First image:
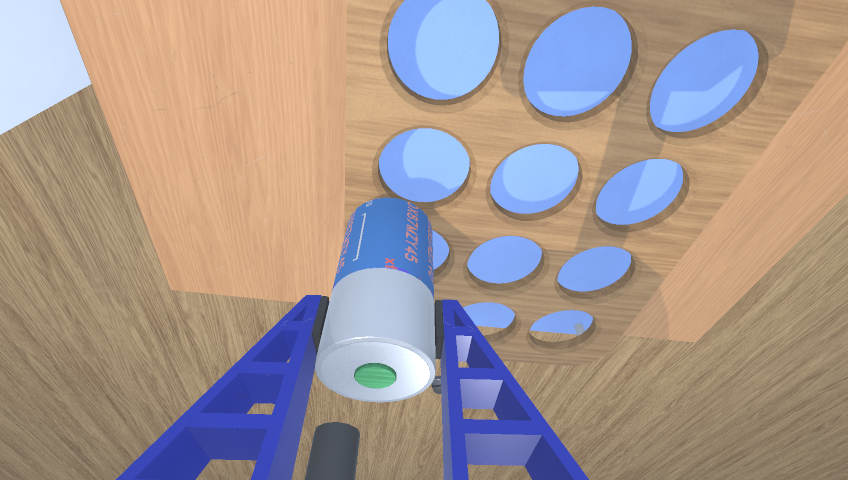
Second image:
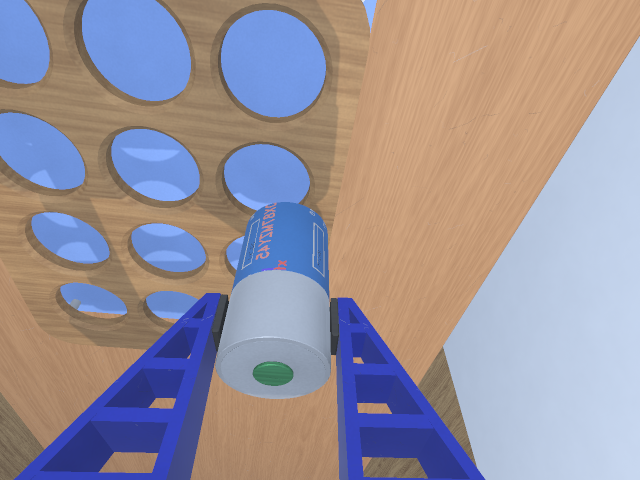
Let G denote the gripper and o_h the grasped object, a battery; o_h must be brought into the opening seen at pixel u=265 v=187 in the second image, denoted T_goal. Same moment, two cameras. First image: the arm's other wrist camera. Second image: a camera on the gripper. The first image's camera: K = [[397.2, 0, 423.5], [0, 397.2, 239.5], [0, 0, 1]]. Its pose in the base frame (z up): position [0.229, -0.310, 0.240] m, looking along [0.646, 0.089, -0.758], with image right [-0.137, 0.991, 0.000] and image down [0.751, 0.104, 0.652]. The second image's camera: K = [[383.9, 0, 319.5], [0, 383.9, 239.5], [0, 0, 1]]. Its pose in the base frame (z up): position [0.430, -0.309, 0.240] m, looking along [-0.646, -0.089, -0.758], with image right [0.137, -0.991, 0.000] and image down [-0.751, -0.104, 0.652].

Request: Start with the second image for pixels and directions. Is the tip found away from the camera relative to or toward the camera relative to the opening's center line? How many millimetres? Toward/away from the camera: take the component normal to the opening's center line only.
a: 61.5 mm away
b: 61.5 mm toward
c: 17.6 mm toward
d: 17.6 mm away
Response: d
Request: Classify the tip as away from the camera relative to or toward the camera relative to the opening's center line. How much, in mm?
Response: 17.6 mm away
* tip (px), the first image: x=390, y=232
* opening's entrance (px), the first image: x=410, y=258
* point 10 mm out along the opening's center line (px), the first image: x=410, y=275
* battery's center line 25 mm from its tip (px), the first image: x=385, y=278
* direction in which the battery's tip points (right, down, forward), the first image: [0.00, -0.65, 0.76]
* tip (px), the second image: x=287, y=234
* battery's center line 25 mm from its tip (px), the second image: x=282, y=279
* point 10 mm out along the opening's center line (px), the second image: x=262, y=202
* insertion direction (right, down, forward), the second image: [0.00, -0.65, 0.76]
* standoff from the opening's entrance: 5.2 mm
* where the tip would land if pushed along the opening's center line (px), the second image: x=288, y=226
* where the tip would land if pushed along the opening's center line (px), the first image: x=390, y=223
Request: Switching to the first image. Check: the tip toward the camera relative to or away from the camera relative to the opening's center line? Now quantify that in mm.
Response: 18.6 mm toward
